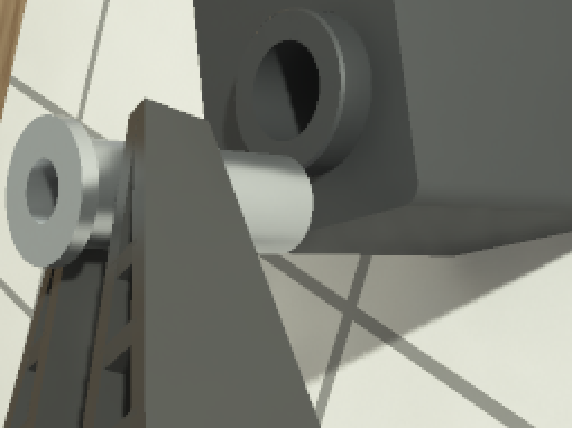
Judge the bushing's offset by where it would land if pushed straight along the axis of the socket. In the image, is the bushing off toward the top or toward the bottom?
Bottom
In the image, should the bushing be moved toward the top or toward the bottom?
Top
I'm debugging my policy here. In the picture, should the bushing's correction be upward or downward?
Upward
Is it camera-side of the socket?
Yes.
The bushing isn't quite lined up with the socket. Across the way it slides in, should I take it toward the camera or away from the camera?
away
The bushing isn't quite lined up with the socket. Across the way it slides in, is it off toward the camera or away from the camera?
toward
